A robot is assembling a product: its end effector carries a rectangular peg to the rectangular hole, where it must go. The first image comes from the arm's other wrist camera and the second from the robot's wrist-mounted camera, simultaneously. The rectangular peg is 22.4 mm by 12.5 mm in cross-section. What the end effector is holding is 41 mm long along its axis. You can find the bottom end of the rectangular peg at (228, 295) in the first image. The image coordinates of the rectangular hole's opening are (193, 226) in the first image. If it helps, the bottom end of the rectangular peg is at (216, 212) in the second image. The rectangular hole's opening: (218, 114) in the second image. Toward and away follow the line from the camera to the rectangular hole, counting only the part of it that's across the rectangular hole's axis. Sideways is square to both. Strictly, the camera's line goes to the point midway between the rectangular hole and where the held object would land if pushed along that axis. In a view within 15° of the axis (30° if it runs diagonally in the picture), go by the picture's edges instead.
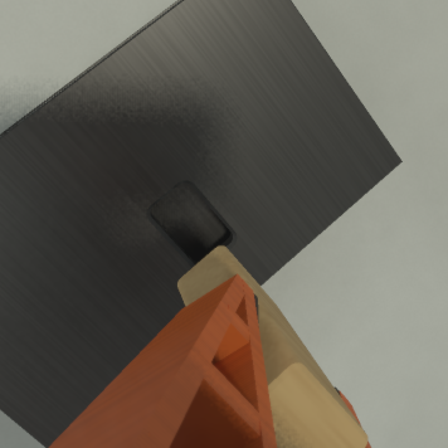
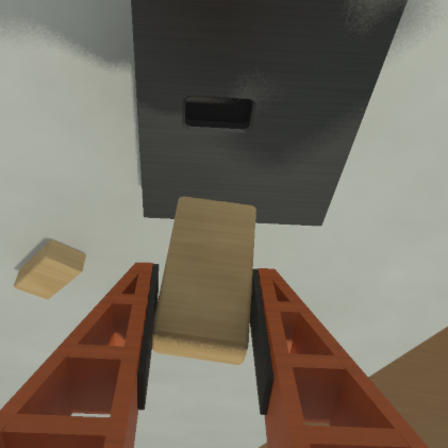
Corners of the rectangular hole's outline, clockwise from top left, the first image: (146, 212), (186, 180), (237, 239), (199, 271)
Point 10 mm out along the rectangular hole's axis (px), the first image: (198, 239)
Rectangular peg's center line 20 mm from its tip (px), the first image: (260, 351)
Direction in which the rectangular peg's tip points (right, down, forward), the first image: [-0.38, -0.20, 0.90]
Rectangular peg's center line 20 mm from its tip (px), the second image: (208, 272)
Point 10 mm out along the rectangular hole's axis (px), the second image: (218, 133)
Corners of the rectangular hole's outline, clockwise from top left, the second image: (185, 97), (254, 101), (249, 131), (184, 127)
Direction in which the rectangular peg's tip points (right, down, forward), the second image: [0.12, -0.72, 0.69]
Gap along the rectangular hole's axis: 43.7 mm
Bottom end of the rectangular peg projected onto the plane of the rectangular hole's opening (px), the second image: (216, 117)
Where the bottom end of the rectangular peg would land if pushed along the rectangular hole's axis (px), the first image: (197, 225)
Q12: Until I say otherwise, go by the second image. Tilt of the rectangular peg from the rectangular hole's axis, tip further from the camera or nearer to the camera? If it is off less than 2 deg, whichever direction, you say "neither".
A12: neither
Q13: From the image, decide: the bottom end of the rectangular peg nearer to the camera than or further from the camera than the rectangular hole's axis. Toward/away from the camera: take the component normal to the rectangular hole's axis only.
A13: Further
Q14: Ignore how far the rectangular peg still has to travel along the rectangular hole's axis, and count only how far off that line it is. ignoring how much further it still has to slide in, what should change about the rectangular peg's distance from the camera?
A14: make it closer
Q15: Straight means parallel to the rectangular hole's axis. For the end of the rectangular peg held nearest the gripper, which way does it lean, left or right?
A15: left
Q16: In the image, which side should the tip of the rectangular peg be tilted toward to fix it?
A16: Left
